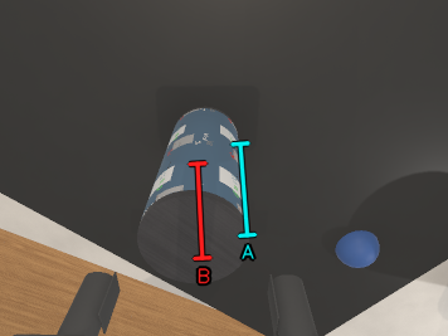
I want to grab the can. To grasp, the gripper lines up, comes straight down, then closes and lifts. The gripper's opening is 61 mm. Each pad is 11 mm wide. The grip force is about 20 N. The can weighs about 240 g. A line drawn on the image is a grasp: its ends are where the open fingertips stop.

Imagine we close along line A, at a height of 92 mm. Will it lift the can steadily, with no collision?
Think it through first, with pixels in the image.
Open fingertips: [240, 143] and [247, 235]
Way in: clear.
The fingers overlap it by 42 mm from their tips.
They only catch its edge, so the first finger pushes it aside.
Answer: No
